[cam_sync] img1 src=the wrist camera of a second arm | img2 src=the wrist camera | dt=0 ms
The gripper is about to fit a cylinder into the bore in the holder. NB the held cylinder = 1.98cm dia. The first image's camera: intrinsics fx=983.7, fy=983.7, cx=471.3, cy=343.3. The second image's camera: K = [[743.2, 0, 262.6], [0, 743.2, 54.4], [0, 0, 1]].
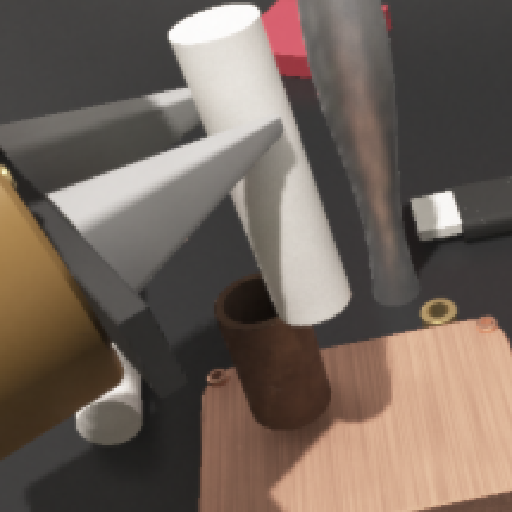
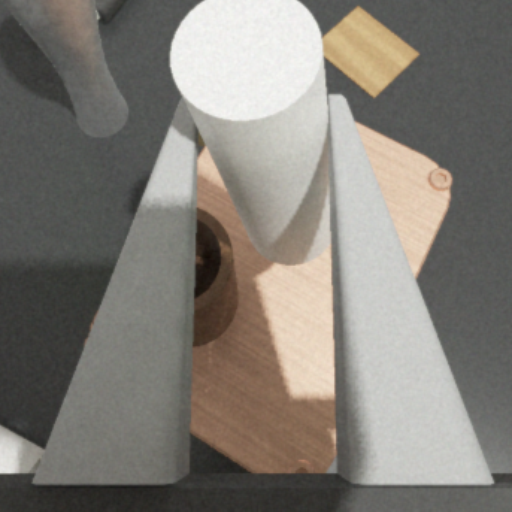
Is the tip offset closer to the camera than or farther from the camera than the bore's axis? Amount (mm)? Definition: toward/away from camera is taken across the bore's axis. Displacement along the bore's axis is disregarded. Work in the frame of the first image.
22.0 mm closer
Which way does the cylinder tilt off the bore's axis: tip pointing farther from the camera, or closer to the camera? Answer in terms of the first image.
Closer
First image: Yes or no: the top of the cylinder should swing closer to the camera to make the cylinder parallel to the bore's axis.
Yes
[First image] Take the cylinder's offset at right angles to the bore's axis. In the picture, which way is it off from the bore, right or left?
right
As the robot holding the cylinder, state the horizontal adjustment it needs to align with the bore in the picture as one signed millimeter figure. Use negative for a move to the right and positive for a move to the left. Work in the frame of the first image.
+14.1 mm
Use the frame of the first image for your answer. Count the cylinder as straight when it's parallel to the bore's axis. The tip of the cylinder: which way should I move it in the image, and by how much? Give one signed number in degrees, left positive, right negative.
3°
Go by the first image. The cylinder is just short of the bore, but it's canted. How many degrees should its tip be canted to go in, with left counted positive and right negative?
+3°
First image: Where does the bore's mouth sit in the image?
(258, 299)
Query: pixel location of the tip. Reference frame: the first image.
(314, 301)
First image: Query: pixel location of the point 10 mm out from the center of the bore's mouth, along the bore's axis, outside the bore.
(249, 272)
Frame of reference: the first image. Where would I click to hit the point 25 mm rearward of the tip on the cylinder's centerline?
(285, 221)
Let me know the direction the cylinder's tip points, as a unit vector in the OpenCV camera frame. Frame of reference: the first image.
[0.18, 0.76, 0.62]
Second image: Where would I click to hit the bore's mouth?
(177, 258)
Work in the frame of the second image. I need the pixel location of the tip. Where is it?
(291, 219)
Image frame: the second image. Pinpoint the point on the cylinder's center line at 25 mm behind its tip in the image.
(280, 181)
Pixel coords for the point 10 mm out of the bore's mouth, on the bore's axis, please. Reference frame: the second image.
(172, 245)
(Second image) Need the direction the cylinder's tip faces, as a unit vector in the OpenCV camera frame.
[0.11, 0.48, 0.87]
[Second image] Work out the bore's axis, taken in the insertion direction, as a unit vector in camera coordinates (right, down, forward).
[0.00, 0.50, 0.86]
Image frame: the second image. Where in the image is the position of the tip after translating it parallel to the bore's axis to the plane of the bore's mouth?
(289, 235)
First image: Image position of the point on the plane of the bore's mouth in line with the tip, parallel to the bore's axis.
(323, 333)
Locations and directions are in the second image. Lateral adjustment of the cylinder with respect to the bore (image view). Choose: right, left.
Left
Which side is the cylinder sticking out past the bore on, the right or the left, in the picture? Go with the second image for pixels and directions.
right
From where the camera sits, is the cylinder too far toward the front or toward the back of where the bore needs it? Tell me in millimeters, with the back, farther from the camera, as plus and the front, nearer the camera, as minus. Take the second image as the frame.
+1.6 mm
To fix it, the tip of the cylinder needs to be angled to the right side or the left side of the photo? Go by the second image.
It needs to be angled to the left side.
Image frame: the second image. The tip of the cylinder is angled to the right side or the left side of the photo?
It is angled to the right side.
